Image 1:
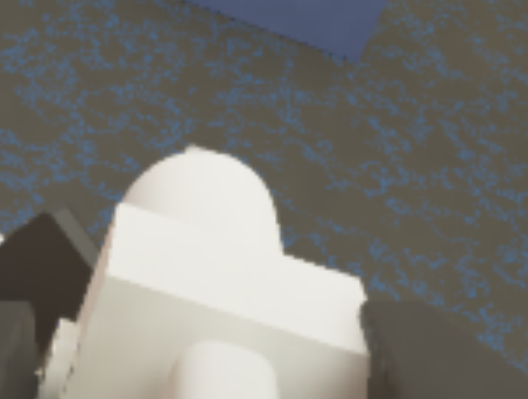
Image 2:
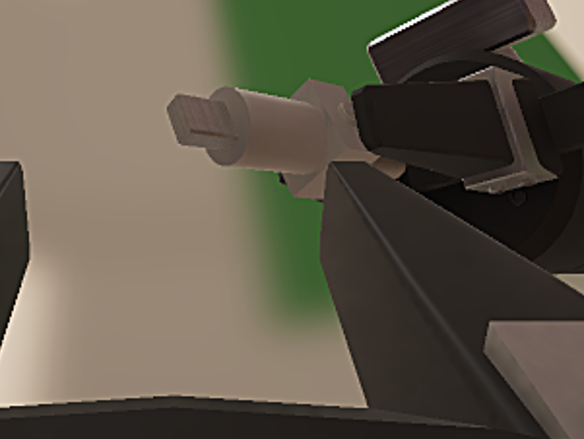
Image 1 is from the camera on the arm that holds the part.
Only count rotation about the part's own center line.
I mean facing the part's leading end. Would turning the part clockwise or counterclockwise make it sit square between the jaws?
clockwise

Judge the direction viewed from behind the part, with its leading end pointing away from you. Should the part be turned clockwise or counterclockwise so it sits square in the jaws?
counterclockwise

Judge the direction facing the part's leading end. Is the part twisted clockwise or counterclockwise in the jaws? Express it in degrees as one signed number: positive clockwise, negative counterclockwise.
-19.3
